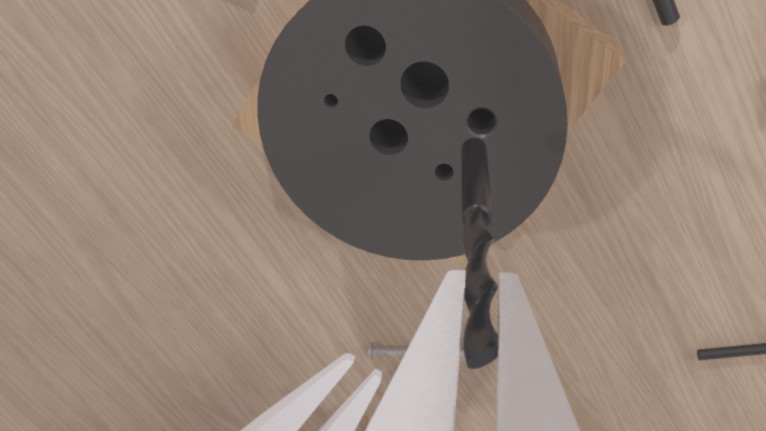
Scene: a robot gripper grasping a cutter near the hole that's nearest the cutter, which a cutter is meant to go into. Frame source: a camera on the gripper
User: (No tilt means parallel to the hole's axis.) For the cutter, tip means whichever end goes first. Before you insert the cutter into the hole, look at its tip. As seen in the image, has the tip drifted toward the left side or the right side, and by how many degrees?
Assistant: The left side, 3 degrees

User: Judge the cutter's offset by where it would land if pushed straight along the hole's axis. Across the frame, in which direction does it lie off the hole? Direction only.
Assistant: left

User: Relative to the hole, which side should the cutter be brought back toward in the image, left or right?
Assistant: Right

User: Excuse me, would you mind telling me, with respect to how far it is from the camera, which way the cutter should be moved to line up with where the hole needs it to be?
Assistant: Farther from the camera
